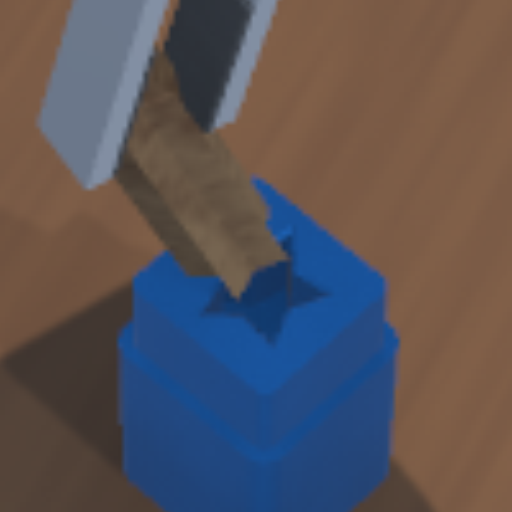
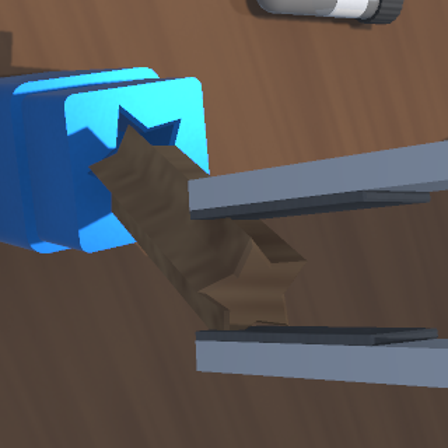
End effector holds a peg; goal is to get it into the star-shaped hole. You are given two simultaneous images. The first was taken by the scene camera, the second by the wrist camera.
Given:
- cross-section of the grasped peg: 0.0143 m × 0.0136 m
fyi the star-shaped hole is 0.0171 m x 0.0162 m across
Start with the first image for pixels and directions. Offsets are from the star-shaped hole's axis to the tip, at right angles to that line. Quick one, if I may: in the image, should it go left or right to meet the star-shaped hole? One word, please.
right
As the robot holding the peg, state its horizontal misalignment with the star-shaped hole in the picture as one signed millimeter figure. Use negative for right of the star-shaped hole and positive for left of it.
+2.9 mm
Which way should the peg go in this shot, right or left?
It should go right.
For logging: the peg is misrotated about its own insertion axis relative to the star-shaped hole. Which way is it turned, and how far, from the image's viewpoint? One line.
clockwise 11 degrees
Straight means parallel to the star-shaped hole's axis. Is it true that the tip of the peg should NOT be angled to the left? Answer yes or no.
no
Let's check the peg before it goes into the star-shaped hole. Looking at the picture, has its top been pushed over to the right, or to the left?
Left
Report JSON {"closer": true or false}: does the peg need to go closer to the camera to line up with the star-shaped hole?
{"closer": true}
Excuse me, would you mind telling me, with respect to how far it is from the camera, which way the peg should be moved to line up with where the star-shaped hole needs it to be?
Nearer the camera
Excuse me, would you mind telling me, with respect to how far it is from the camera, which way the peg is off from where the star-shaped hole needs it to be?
Too far from the camera
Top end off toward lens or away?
toward
